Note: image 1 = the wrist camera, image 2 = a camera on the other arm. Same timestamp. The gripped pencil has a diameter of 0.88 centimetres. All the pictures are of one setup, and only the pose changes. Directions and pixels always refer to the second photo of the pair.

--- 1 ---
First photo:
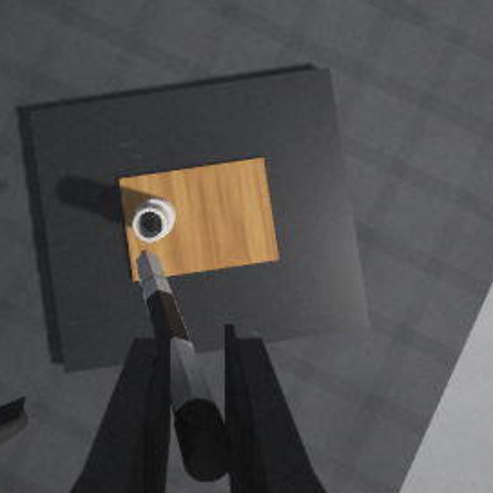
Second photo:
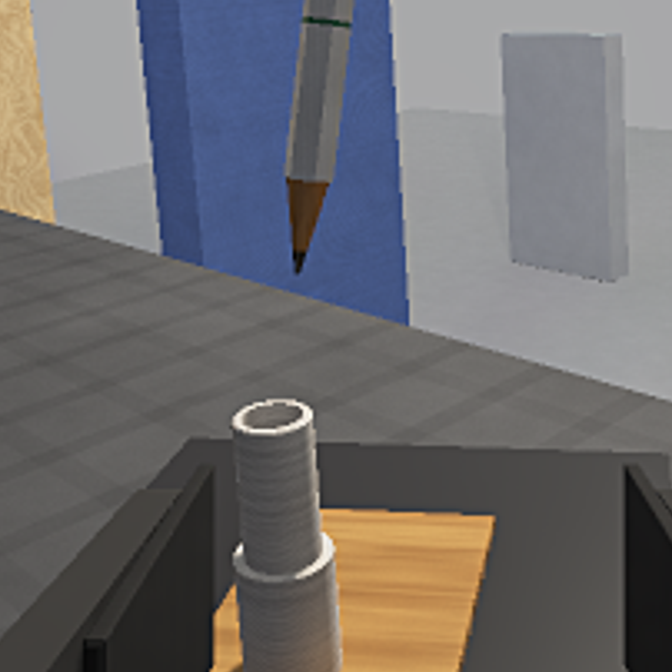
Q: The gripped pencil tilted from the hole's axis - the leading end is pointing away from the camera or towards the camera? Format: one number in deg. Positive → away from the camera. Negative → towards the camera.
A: -5
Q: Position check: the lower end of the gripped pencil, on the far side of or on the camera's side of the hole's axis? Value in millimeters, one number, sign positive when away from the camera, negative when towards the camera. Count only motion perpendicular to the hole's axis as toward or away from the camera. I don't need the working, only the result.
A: -3.4
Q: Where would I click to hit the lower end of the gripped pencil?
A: (297, 273)

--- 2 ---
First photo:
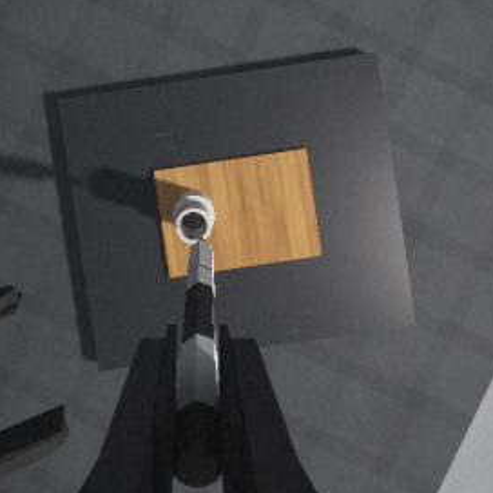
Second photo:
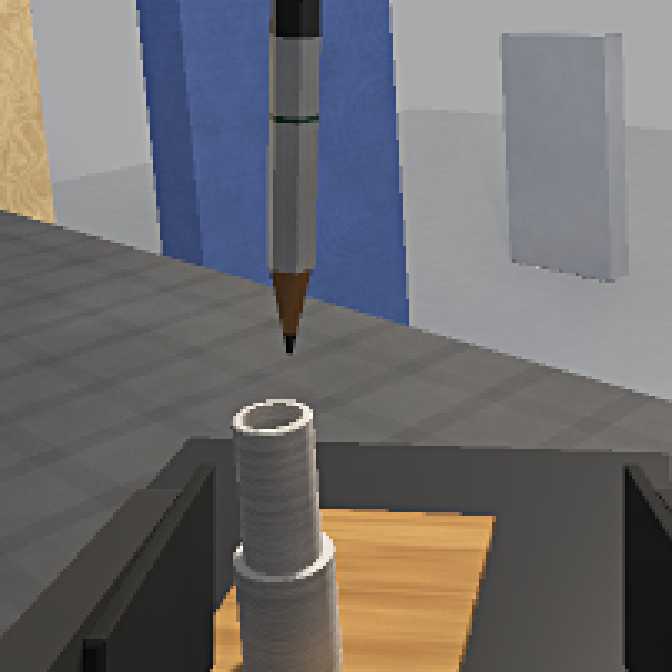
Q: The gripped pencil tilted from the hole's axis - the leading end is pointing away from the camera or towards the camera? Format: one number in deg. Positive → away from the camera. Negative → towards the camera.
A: 4
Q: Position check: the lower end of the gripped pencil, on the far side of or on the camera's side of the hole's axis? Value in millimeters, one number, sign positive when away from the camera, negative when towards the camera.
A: 1.5
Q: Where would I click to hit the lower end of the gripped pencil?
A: (289, 353)

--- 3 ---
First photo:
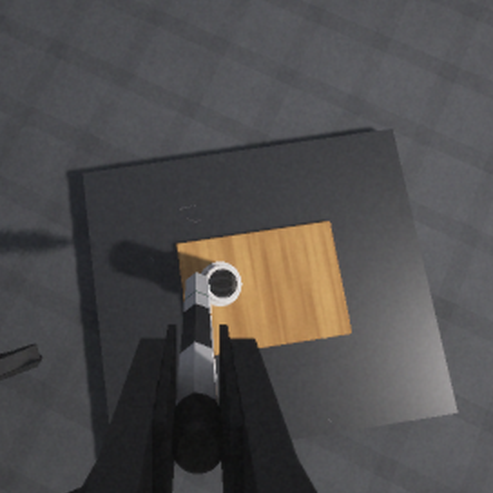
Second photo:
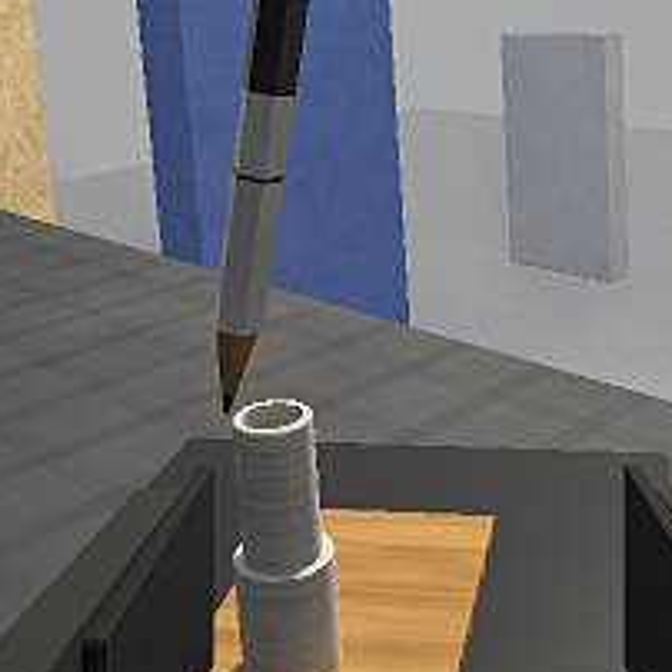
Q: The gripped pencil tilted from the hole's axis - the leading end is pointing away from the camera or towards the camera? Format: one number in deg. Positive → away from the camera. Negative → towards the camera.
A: 7
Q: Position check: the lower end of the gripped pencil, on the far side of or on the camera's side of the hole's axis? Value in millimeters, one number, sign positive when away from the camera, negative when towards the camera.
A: -6.5
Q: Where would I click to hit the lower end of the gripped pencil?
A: (226, 413)

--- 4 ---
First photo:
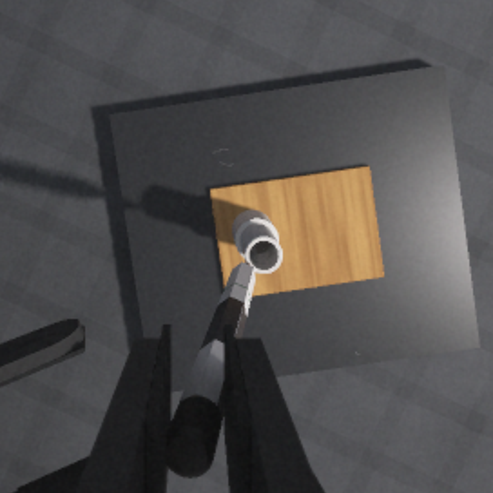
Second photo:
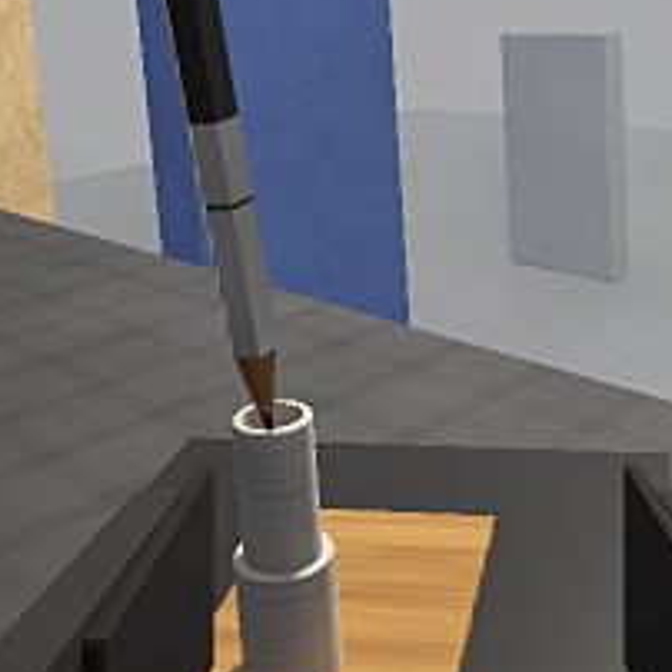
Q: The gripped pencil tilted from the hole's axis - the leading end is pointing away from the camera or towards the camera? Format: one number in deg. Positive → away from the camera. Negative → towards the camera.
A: 8
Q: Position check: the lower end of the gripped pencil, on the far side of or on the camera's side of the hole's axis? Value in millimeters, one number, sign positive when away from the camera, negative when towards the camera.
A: -6.7
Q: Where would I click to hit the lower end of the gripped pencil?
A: (269, 431)
